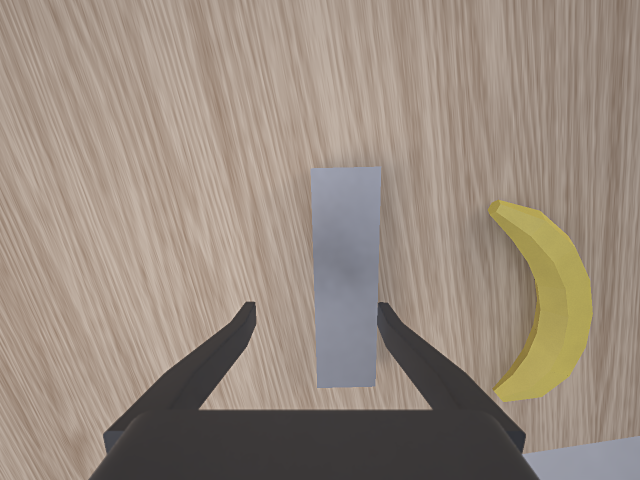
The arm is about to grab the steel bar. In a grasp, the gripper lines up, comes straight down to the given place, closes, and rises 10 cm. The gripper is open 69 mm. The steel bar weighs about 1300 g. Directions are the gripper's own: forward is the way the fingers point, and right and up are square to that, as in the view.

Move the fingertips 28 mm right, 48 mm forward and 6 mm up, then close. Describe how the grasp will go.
It's held firmly, and lifts cleanly.

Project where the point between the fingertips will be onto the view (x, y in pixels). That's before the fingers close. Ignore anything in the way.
(355, 274)

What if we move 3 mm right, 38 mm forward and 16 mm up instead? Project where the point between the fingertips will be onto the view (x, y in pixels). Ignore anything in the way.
(321, 265)

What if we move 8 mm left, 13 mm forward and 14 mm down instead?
(304, 323)
